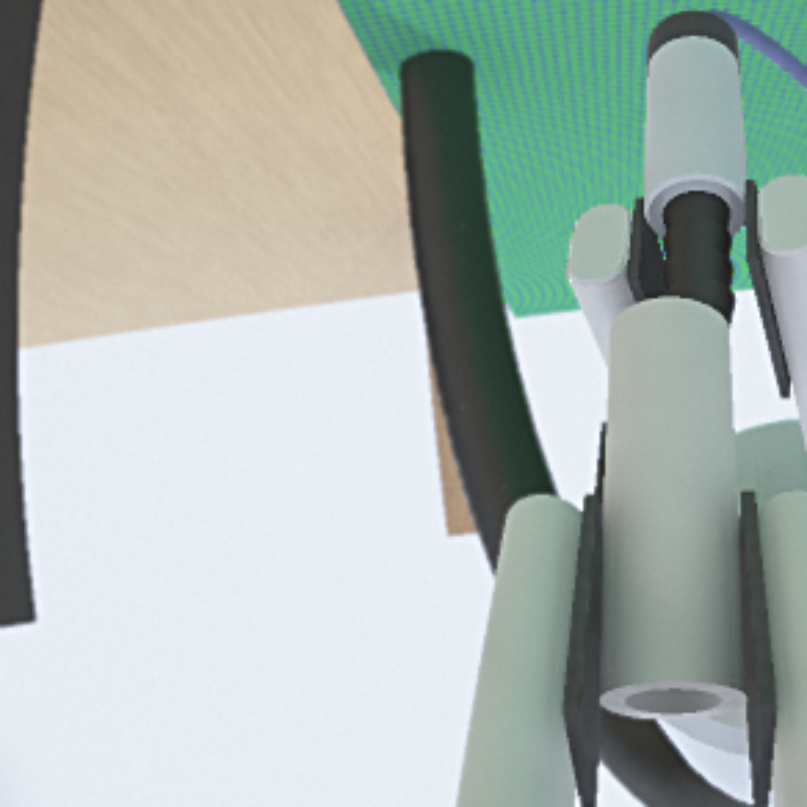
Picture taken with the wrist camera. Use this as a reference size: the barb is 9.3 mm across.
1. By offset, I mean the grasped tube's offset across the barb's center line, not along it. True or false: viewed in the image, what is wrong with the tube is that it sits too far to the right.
False
